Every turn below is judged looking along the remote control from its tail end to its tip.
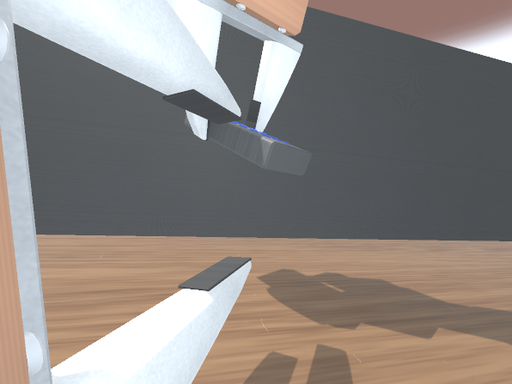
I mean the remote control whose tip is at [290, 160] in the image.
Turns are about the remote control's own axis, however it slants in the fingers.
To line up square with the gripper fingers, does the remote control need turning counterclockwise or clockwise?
Clockwise
